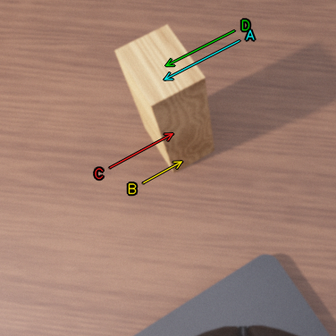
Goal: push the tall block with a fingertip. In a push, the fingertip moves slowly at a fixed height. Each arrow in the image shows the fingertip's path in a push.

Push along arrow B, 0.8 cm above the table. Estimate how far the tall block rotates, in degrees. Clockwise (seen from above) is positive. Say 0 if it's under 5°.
-21
